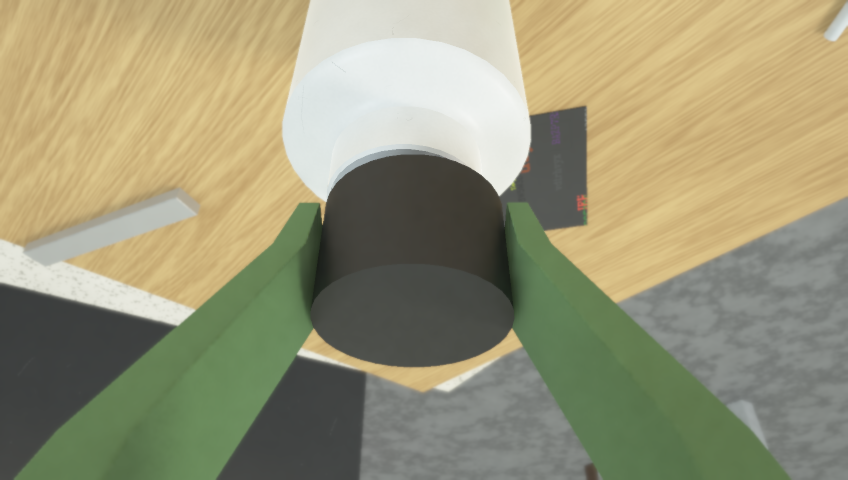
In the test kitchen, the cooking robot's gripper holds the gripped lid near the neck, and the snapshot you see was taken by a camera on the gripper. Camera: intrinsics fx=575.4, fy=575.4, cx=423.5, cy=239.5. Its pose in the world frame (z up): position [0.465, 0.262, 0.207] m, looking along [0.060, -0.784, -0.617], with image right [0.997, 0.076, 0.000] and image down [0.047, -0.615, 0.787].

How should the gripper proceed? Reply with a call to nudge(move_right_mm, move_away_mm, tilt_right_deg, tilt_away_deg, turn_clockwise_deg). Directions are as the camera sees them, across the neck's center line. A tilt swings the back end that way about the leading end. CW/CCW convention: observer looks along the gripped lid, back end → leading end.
nudge(-2.3, 2.1, 0, 0, 0)

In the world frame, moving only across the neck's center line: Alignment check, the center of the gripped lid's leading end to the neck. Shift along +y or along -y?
-y

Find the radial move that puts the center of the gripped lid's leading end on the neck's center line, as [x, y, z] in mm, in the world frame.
[-2.2, -2.2, 0.0]

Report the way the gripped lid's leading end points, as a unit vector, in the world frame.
[0.00, 0.00, -1.00]

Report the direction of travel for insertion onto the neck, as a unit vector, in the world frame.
[0.00, 0.00, -1.00]

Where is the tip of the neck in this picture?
(405, 204)

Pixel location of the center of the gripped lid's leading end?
(414, 218)

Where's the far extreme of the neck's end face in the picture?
(405, 250)

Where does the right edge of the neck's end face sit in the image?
(480, 206)

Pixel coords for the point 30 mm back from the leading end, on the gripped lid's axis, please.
(412, 322)

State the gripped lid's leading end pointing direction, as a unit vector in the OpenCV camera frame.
[0.00, -0.79, 0.62]

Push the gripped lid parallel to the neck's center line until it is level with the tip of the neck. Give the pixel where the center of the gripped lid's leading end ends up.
(414, 199)

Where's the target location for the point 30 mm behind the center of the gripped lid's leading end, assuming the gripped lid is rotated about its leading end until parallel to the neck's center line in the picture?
(412, 322)
